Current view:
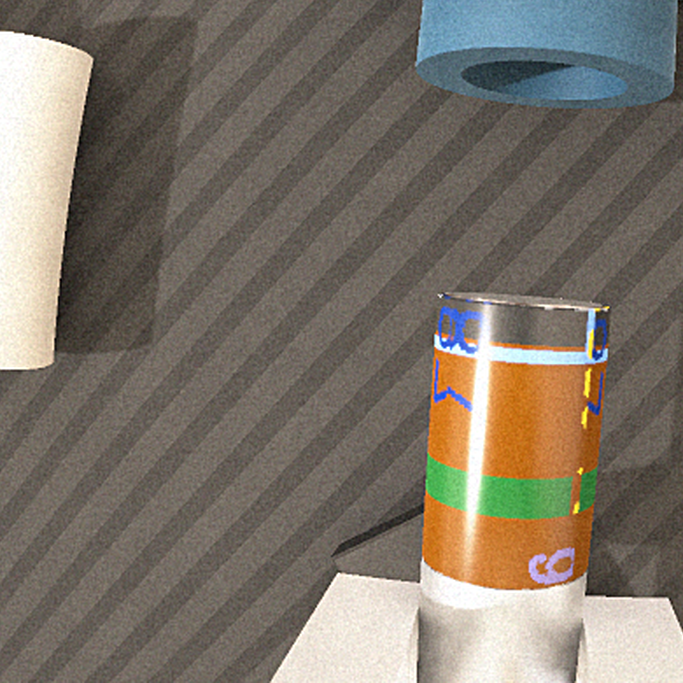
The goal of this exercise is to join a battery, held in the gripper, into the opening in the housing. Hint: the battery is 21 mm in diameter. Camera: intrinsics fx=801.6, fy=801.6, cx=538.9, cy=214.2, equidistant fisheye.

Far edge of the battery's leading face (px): (525, 295)
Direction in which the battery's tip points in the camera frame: [0.08, -1.00, 0.06]
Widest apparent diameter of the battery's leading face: 173 px
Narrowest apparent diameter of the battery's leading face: 8 px
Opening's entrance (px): (544, 82)

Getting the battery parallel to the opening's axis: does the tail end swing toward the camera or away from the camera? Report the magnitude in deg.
0°

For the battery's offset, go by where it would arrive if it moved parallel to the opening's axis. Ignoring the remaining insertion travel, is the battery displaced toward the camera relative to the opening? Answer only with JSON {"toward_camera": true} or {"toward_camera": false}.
{"toward_camera": true}
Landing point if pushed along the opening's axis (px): (543, 70)
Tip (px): (525, 299)
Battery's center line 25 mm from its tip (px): (509, 497)
